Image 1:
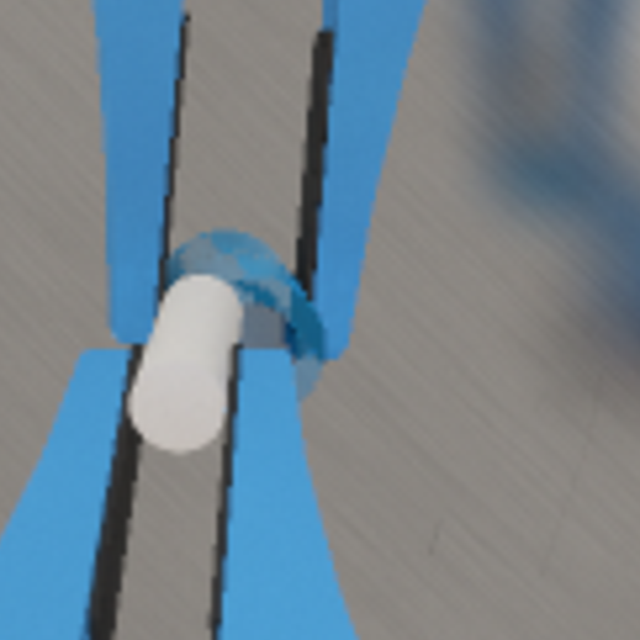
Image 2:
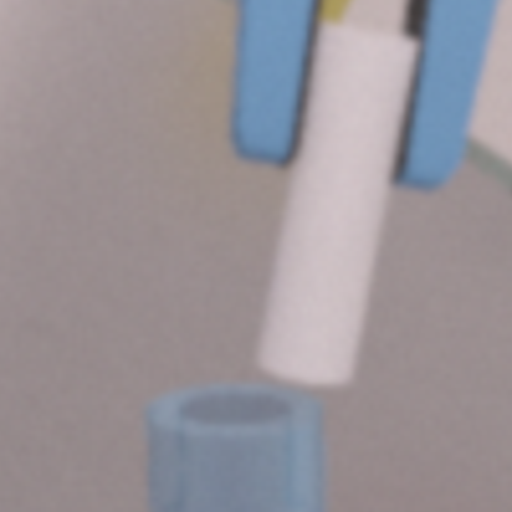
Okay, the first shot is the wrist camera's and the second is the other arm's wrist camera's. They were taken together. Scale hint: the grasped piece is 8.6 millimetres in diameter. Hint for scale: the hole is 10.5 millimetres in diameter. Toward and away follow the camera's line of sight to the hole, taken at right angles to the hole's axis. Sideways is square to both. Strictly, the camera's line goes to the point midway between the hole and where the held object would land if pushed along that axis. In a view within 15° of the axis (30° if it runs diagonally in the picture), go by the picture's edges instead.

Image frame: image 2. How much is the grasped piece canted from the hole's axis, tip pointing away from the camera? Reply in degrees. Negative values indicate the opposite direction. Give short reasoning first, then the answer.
If it were straight, the grasped piece would be seen about 74° from end-on
It's seen about 75° from end-on
Its back end leans 75 - 74 = 1° farther from the camera, so its tip points closer to the camera
Answer: -1
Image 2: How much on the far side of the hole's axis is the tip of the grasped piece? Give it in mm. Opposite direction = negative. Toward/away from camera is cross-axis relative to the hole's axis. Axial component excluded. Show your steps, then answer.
Image 2: tip at (304, 369), hole at (234, 408)
Image 1: tip at (201, 314), hole at (251, 350)
Let g be the gap along the axis, d the offset away from image 2's camera, and s the offset to the right in image 2
s ≈ 6.4 mm
In image 2 it looks 3.4 mm out along the axis: 0.95 g + 0.3 d - 0.01 s = 3.4
In image 1 it looks -5.8 mm out along the axis: 0.32 g + 0.82 d - 0.47 s = -5.8
Solving: g = 5.4 mm, d = -5.5 mm
Answer: -5.5
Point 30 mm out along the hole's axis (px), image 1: (299, 439)
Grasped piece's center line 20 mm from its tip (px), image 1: (186, 370)
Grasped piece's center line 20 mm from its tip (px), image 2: (345, 153)
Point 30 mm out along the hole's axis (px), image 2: (229, 91)
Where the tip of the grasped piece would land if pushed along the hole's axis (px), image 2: (304, 425)
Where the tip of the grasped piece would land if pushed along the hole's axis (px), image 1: (195, 301)
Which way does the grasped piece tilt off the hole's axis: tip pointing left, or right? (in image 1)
Right
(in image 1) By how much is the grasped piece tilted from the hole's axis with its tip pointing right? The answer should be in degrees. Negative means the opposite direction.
10
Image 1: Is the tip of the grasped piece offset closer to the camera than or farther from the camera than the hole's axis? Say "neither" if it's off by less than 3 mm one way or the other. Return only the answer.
Closer
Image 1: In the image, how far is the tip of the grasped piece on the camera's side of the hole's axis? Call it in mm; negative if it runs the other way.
7.9
